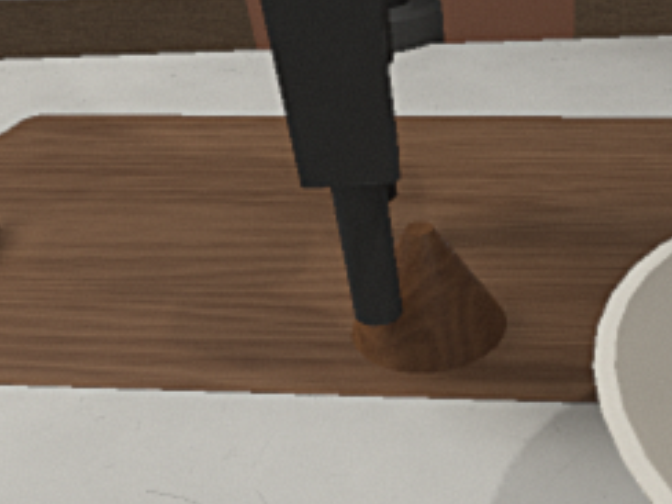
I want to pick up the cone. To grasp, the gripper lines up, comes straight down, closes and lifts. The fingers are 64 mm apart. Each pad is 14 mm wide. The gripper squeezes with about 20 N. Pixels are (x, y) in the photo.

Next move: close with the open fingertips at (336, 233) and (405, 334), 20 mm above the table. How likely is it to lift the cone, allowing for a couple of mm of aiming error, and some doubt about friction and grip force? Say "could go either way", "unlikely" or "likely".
unlikely
